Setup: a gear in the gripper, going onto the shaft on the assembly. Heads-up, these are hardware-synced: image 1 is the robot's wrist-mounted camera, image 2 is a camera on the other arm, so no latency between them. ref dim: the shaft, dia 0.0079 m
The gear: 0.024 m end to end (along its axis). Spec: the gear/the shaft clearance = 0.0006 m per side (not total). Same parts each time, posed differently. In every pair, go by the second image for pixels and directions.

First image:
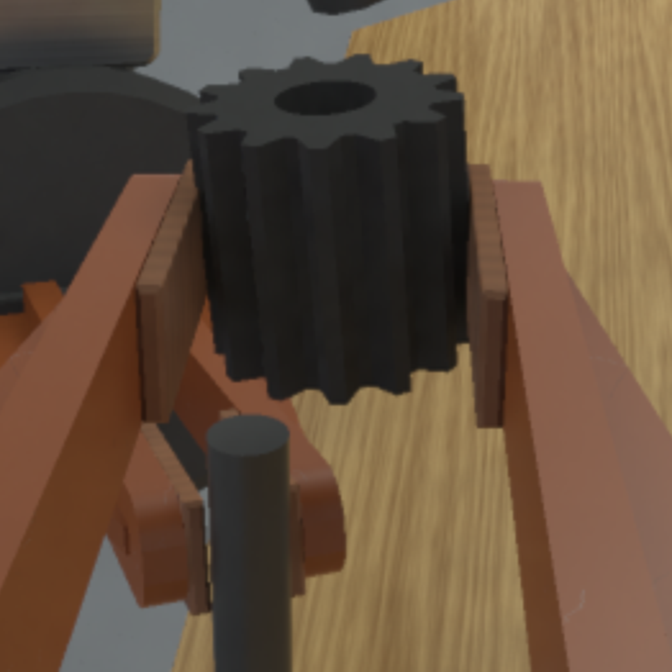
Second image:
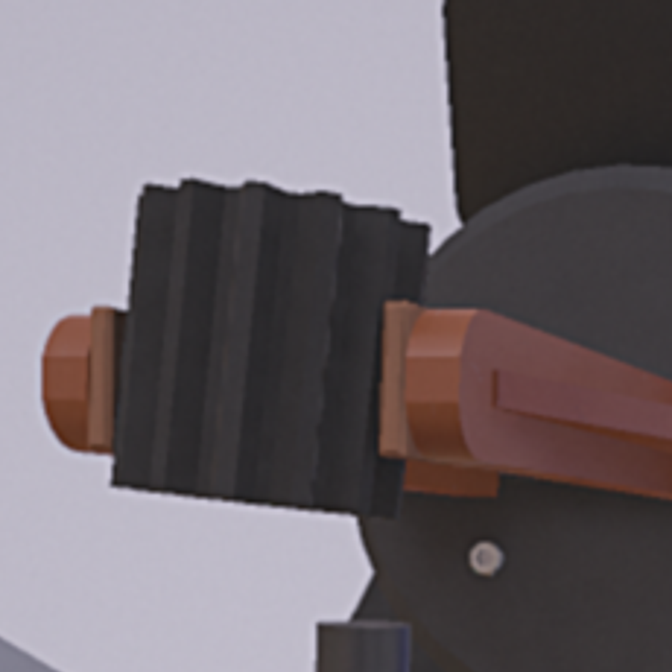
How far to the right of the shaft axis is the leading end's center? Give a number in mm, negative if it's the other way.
-8.9
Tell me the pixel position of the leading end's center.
(257, 504)

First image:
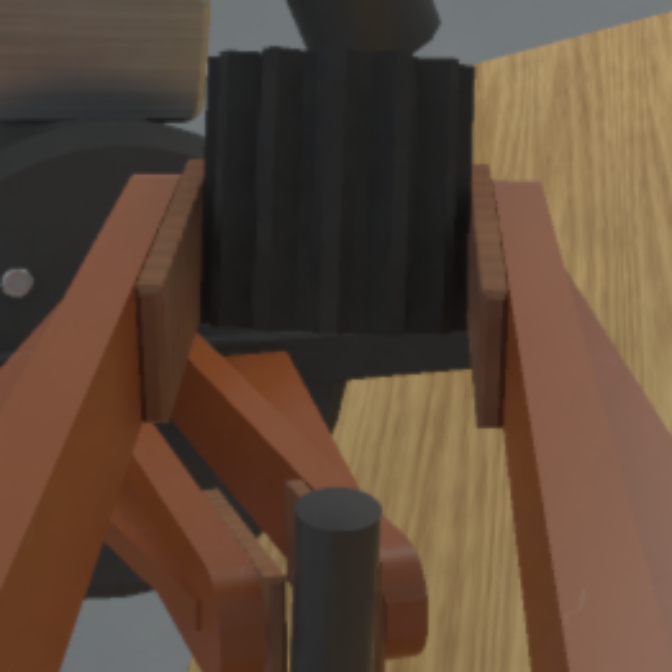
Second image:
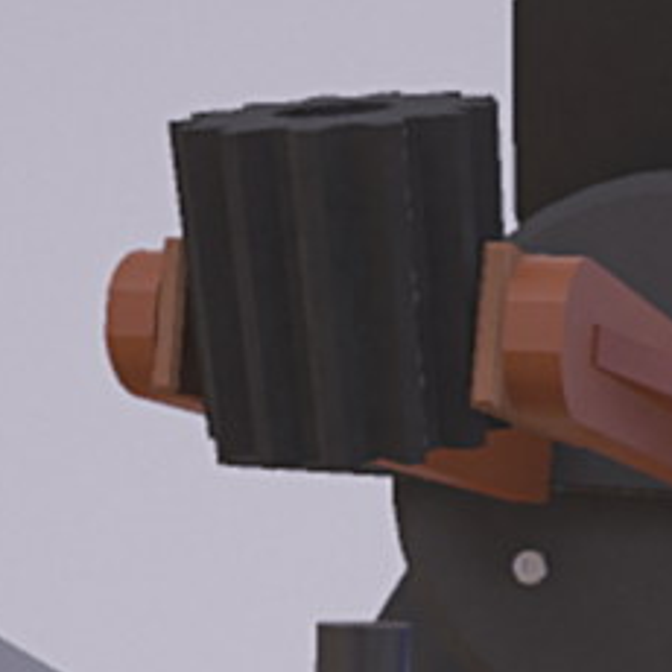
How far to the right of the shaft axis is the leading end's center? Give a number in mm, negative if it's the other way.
-0.5
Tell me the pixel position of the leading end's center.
(361, 426)
